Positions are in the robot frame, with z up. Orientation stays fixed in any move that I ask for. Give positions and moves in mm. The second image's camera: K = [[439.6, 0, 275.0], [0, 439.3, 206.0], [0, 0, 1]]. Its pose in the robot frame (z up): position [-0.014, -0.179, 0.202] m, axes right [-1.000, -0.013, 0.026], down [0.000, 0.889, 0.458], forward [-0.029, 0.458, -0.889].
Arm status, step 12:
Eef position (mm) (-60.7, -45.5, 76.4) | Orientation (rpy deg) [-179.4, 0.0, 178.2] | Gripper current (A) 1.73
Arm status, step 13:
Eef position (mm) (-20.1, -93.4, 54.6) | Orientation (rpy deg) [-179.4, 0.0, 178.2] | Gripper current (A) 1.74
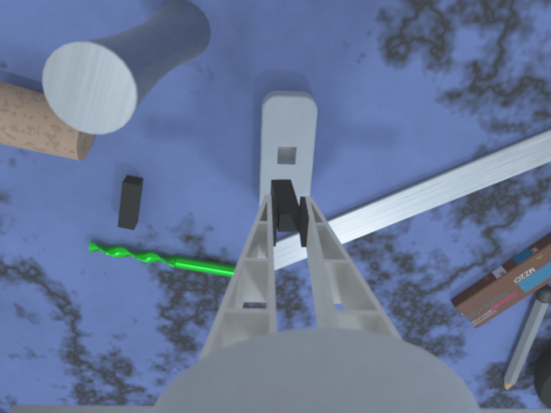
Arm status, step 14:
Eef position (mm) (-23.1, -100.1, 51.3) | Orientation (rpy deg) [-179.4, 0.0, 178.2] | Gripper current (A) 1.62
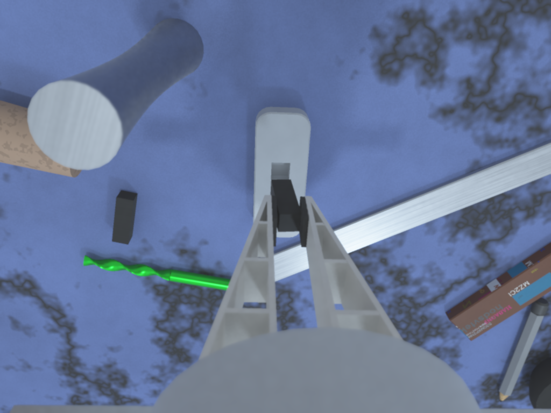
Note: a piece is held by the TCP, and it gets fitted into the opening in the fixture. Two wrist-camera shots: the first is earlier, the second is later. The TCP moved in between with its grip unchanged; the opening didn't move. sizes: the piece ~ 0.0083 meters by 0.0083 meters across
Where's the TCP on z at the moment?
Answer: 51.3
